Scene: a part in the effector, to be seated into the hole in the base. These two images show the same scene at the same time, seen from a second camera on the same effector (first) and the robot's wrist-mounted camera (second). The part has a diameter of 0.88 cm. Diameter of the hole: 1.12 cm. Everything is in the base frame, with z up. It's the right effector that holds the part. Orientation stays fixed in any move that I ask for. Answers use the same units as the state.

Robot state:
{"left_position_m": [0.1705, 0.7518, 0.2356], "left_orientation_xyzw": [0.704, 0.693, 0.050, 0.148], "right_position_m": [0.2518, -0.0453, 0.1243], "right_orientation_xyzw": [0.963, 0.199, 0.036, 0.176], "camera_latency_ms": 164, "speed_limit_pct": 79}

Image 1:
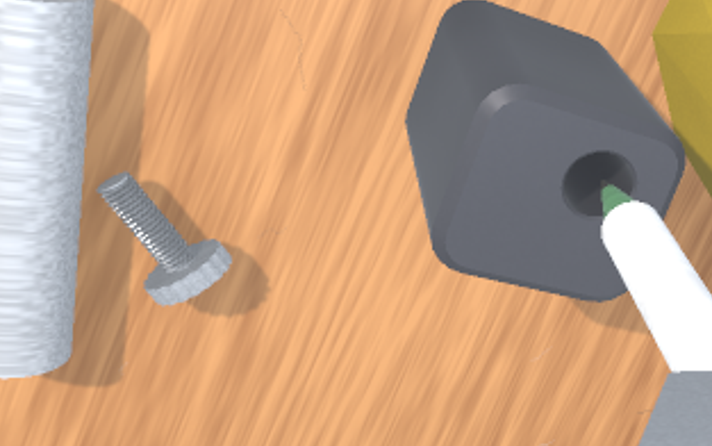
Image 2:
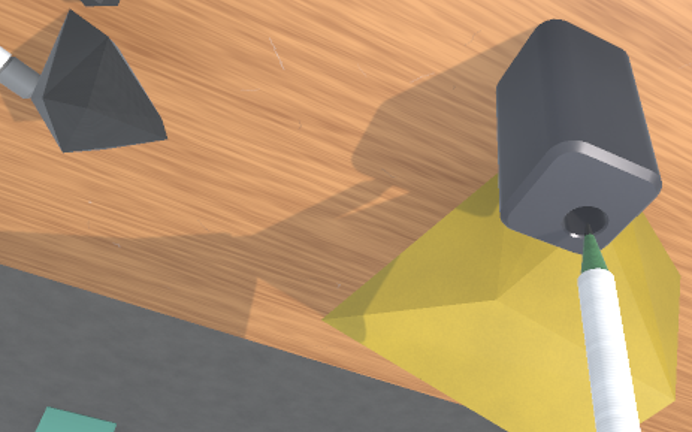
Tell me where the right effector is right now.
[0.2518, -0.0453, 0.1243]
